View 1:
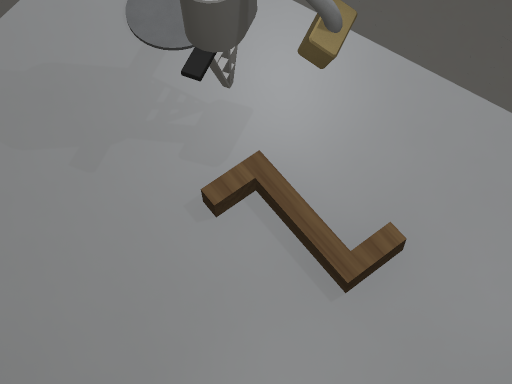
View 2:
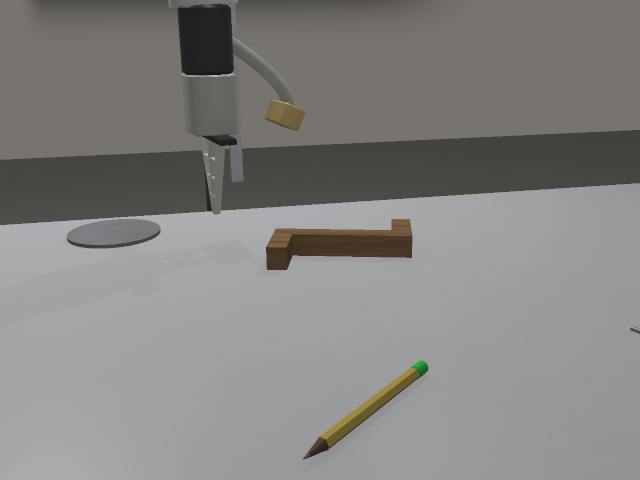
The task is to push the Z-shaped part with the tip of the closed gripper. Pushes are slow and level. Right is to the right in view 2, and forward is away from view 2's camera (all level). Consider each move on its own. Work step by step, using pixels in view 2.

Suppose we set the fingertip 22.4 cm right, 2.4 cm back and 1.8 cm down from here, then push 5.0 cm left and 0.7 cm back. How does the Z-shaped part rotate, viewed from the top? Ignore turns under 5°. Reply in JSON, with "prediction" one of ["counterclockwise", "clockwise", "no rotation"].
Center of mass: [342, 242]
Path: [430, 234] to [383, 237]
Looking along the push, its line passes 0.1 cm left of the center of mass.
That leaves almost no lever to turn it.
Answer: {"prediction": "no rotation"}

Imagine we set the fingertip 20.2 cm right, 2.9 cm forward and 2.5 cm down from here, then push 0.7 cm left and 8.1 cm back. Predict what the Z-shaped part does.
Center of mass: [342, 242]
Path: [403, 226] to [406, 249]
Looking along the push, its line passes 6.4 cm left of the center of mass.
Pushing on the left turns it clockwise.
Answer: It slides, and turns clockwise by about 30° (seen from above).

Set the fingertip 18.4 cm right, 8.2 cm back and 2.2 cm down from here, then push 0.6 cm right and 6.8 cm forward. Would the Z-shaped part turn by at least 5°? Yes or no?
Center of mass: [342, 242]
Path: [399, 256] to [397, 235]
Looking along the push, its line passes 5.6 cm right of the center of mass.
Pushing on the right turns it counterclockwise.
Answer: Yes

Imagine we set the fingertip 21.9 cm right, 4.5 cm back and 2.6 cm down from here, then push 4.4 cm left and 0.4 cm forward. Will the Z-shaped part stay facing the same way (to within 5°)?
Center of mass: [342, 242]
Path: [429, 248] to [384, 247]
Looking along the push, its line passes 0.1 cm left of the center of mass.
That leaves almost no lever to turn it.
Answer: Yes

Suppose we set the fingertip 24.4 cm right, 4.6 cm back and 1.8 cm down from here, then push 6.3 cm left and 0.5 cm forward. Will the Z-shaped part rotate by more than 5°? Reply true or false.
Center of mass: [342, 242]
Path: [454, 241] to [391, 239]
The line of the push goes through the center of mass.
That leaves almost no lever to turn it.
Answer: false
